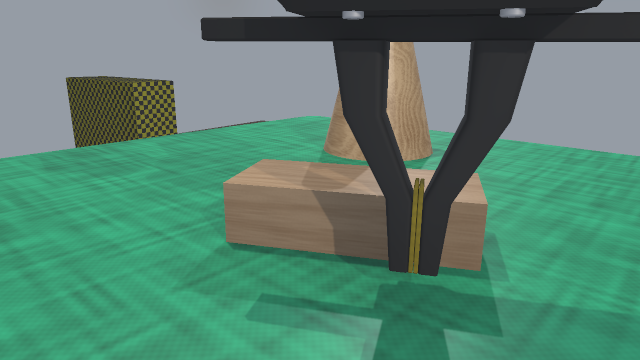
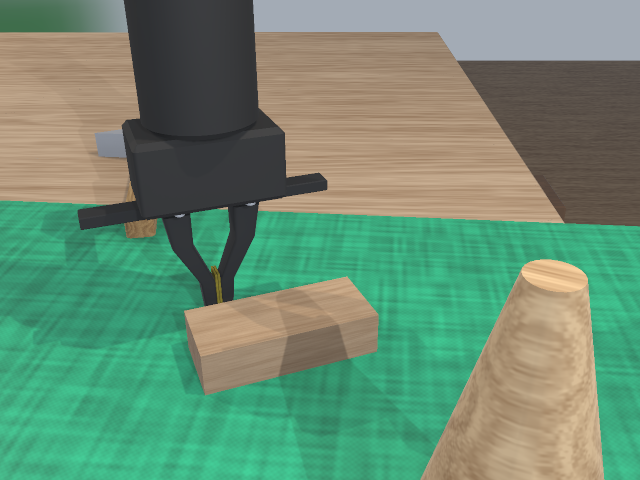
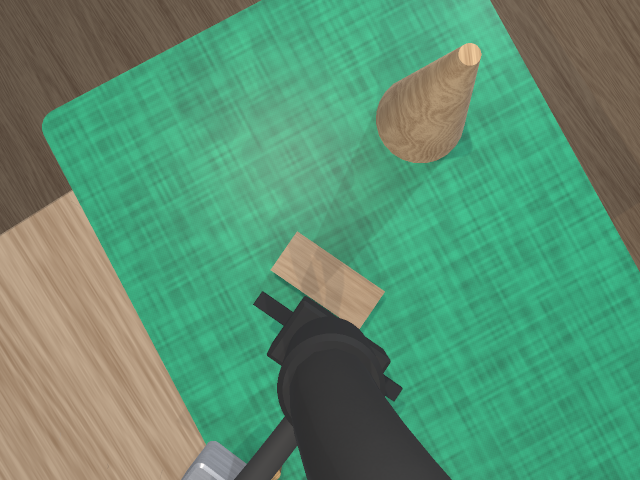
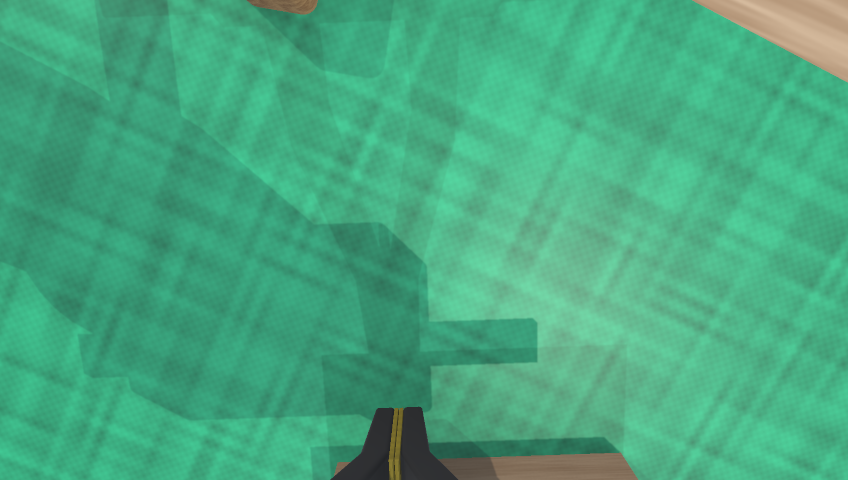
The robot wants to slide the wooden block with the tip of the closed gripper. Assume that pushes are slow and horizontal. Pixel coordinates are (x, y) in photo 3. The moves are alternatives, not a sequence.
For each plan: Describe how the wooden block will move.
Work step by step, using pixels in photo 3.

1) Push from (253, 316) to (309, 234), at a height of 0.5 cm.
Center of mass: (327, 279)
Looking along the push, its line passes 3.5 cm left of the center of mass.
Pushing on the left turns it clockwise.
Answer: It slides, and turns clockwise by about 45° (seen from above).

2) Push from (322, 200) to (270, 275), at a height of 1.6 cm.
Center of mass: (327, 279)
Looking along the push, its line passes 4.2 cm right of the center of mass.
Pushing on the right turns it counterclockwise.
Answer: It slides, and turns counterclockwise by about 45° (seen from above).
